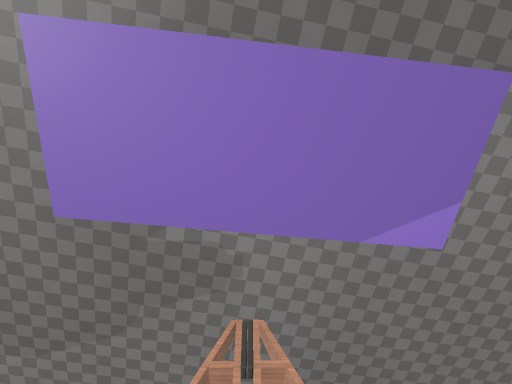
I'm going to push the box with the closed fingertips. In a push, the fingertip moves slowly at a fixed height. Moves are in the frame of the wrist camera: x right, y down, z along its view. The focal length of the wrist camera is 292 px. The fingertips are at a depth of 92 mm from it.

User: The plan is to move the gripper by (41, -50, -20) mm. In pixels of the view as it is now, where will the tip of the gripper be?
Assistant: (411, 159)

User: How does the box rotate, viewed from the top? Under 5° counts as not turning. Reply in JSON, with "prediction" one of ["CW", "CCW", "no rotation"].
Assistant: {"prediction": "CCW"}

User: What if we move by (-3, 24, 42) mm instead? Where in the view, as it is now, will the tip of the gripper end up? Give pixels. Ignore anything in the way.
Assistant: (243, 335)

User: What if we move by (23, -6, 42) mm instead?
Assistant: (300, 270)

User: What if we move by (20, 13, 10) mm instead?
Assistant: (306, 350)
